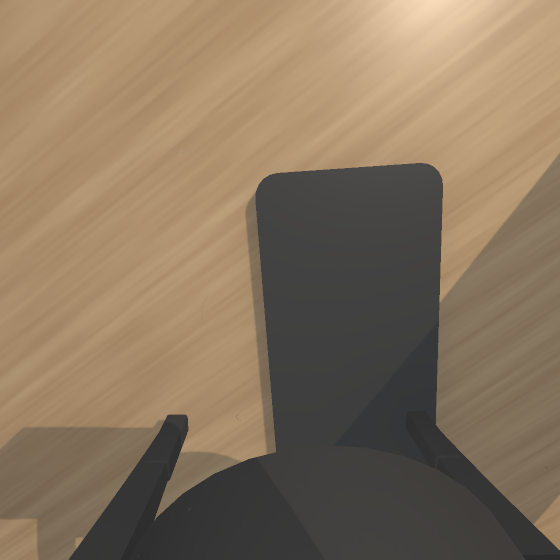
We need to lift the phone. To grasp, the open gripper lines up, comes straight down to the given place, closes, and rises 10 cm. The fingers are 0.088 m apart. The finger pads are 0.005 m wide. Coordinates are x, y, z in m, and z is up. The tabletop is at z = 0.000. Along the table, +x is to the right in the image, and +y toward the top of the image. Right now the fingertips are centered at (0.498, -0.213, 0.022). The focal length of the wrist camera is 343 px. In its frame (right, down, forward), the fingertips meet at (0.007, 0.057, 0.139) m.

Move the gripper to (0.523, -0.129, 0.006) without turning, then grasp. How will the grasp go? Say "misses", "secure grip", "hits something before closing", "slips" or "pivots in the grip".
secure grip

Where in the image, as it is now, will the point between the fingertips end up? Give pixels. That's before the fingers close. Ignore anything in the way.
(358, 209)

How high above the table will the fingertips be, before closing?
0.006 m
